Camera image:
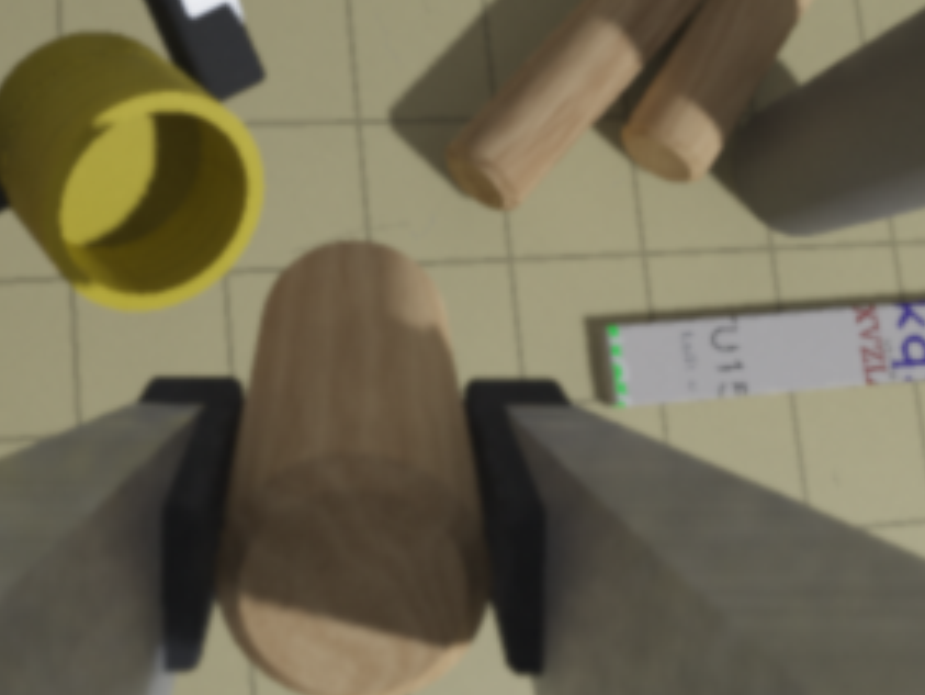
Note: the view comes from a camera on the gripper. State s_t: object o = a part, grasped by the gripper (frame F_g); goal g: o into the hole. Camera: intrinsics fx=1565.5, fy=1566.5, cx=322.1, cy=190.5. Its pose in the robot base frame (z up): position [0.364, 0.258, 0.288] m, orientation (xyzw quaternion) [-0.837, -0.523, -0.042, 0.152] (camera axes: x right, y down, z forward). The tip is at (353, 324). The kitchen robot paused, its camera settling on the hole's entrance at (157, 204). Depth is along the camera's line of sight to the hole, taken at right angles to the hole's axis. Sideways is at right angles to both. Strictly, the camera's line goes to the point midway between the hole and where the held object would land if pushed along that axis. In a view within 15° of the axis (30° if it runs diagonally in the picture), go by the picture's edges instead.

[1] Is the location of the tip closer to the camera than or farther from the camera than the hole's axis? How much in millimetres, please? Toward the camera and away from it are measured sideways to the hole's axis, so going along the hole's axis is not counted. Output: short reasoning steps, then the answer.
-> Tip at (353, 324), hole at (157, 204)
Gap along the axis ≈ 29.6 mm
Pushed straight in, it lands at (231, 210)
Its miss has a component of 56.8 px farther from the camera
Scale that way ≈ 7.53 px/mm
Offset = 56.8 / 7.53 = 7.5 mm
Answer: 7.5 mm farther
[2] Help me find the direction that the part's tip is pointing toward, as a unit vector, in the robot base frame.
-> [-0.29, 0.40, -0.87]
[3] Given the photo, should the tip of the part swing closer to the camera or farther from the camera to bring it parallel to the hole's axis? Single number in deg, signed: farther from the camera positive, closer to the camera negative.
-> -27
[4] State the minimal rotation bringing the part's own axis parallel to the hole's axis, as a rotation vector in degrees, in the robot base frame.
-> [-19, 17, 15]
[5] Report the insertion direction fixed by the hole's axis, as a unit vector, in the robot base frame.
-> [-0.60, 0.00, -0.80]
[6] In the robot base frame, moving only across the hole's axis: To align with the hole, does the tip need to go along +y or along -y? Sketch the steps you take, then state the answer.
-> Move down in the image ≈ 5.3 mm, along [0.33, -0.91, -0.25]
Move farther from the camera ≈ -7.5 mm, along [0.73, 0.42, -0.55]
y: 5.3 × -0.91 + -7.5 × 0.42 = -8.0 mm
Answer: -y
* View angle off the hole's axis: 32°
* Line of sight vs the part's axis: 19°
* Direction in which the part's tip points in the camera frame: [0.02, -0.24, 0.97]
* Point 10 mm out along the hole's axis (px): (192, 240)
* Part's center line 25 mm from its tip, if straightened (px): (491, 452)
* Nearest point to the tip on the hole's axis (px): (271, 321)
